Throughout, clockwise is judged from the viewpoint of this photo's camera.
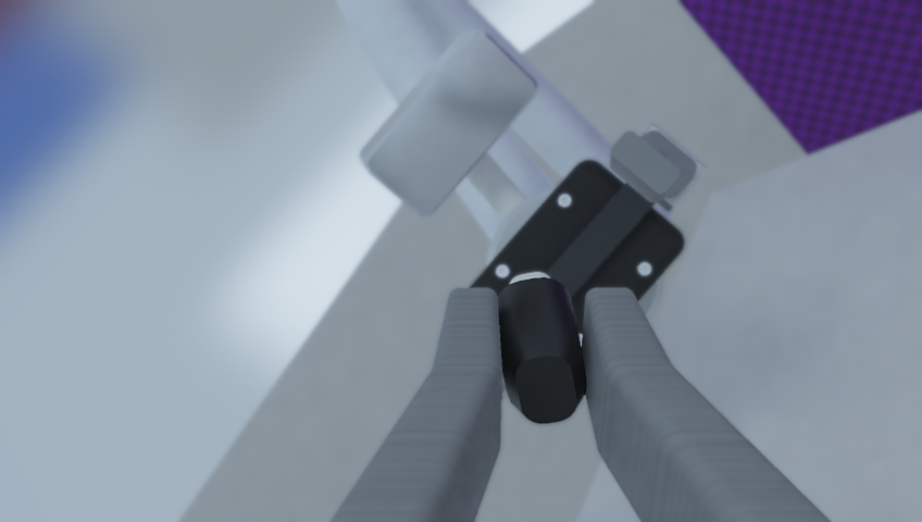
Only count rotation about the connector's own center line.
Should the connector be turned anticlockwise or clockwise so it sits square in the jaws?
clockwise
